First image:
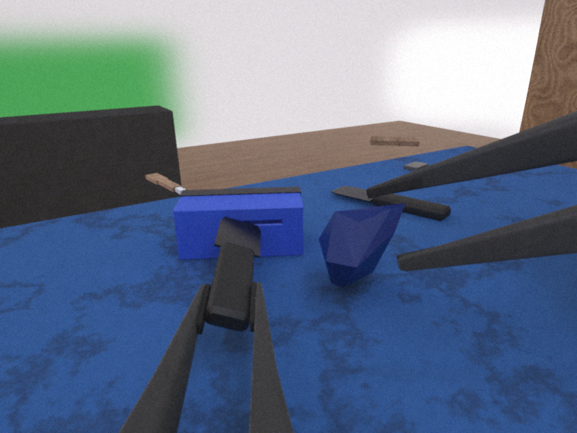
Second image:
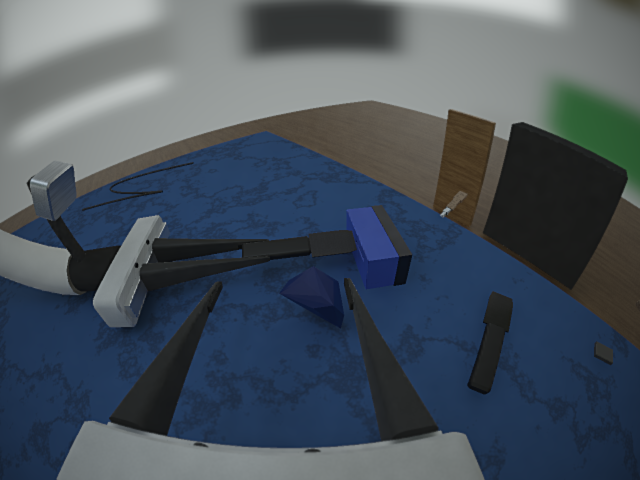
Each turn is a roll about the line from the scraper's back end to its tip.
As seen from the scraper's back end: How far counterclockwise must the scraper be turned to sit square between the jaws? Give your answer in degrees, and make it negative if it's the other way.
19
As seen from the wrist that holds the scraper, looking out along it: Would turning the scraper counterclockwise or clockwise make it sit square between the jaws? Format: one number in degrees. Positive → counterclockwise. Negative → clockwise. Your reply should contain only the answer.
19
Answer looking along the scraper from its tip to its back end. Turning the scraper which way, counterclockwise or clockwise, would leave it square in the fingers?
clockwise
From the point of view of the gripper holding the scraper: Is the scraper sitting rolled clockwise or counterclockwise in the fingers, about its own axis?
clockwise
